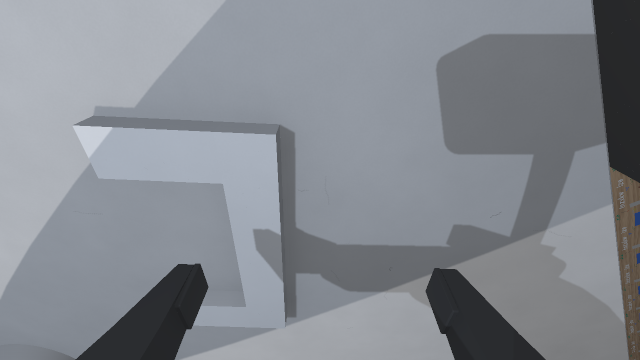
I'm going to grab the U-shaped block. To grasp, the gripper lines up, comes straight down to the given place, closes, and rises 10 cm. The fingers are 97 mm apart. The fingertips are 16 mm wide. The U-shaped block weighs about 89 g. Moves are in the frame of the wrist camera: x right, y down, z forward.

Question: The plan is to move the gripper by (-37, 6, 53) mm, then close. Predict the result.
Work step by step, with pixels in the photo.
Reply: Open fingertips: (183, 254) and (336, 257)
Their height above the table: 8 mm
Way in: clear.
The fingers overlap it by 5 mm from their tips.
Width at the pads: 27 mm
Once gripped, the pads press on it head-on.
Weight: about 89 g
Center of mass: (231, 248), 20 mm horizontally from the middle of where it's gripped
The pads can hold that.
Answer: It's held firmly, and lifts cleanly.

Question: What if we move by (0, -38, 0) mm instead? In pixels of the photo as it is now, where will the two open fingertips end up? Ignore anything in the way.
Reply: (205, 186) and (429, 191)

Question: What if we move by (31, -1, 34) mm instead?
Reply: (286, 252) and (458, 255)

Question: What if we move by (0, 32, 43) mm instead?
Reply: (236, 302) and (399, 305)

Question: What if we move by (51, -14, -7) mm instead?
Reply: (323, 245) and (562, 250)
